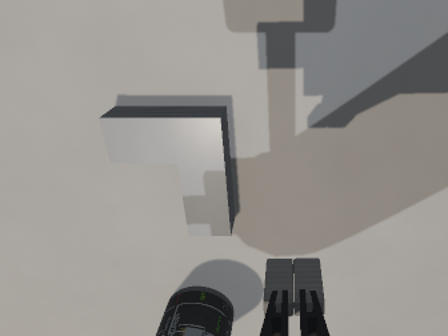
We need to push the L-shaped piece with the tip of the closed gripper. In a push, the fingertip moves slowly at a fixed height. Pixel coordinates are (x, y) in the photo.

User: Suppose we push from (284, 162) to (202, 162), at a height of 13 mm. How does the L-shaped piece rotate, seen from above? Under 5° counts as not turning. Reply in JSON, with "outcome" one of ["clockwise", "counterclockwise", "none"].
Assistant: {"outcome": "none"}

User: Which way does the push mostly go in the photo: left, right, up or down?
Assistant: left
